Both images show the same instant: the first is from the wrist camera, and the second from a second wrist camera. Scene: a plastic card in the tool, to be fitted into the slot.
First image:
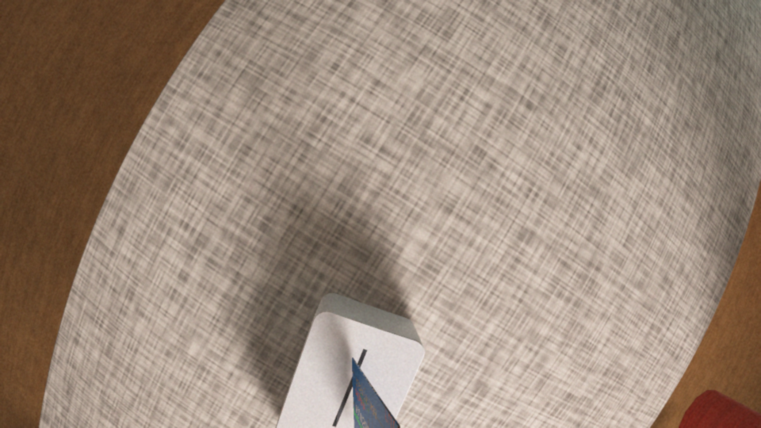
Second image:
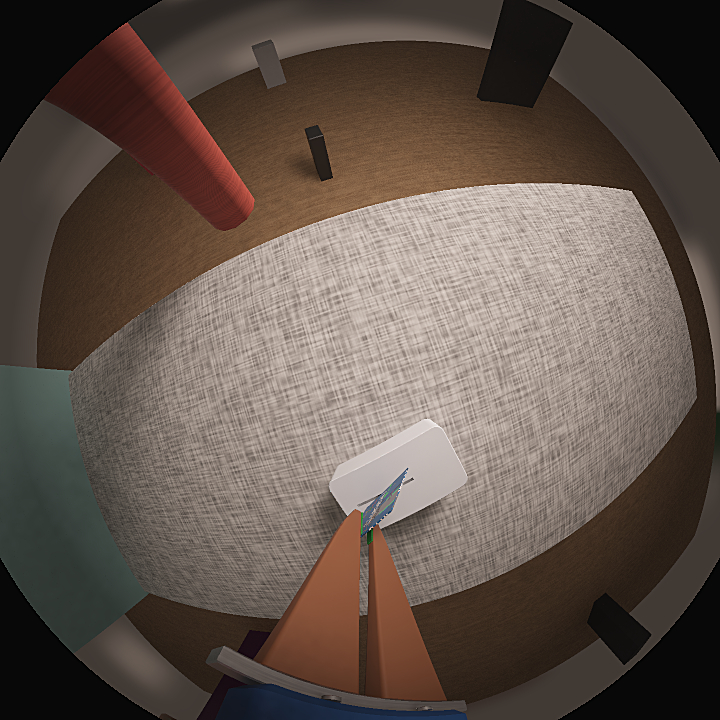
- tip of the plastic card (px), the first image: x=353, y=400
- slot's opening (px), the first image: x=348, y=390
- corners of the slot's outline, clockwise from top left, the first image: x=363, y=348, x=367, y=350, x=335, y=427, x=331, y=426
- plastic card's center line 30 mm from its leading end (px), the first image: x=365, y=423
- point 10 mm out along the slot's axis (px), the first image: x=348, y=398
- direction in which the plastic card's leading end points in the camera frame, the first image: [-0.26, 0.07, 0.96]
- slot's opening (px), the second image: x=385, y=493
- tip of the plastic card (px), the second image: x=387, y=489
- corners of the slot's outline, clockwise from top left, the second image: x=356, y=505, x=412, y=477, x=414, y=479, x=358, y=507
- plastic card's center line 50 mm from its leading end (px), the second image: x=373, y=513
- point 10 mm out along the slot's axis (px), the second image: x=385, y=498
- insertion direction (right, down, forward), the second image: [0.06, 0.08, 1.00]
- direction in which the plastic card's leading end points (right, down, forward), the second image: [0.28, 0.14, 0.95]
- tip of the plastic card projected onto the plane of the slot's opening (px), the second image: x=386, y=487
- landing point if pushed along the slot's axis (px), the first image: x=353, y=397

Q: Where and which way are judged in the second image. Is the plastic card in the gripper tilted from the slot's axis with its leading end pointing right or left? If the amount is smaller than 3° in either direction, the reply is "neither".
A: right

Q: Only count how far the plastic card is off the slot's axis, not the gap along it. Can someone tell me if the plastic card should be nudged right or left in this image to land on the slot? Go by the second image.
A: It should be nudged left.

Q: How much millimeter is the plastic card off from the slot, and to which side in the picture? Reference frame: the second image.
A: 1.8 mm to the right

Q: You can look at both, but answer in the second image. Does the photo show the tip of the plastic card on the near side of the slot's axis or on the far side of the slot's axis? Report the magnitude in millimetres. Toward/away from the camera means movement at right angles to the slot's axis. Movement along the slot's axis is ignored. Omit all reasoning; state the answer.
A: near side, 5.6 mm

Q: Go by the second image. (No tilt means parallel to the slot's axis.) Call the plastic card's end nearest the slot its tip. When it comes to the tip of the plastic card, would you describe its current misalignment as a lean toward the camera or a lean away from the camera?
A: Away

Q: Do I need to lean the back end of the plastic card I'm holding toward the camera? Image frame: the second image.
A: No.

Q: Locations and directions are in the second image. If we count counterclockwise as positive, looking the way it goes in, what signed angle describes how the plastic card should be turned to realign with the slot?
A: -20°

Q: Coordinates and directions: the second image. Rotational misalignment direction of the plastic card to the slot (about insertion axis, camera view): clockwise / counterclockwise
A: counterclockwise

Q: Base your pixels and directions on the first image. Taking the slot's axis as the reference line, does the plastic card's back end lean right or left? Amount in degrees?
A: right, 12°

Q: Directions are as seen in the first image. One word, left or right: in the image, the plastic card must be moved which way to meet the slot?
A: left

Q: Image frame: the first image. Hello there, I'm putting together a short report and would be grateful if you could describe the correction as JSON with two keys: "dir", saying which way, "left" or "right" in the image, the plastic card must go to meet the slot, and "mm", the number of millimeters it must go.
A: {"dir": "left", "mm": 3.0}
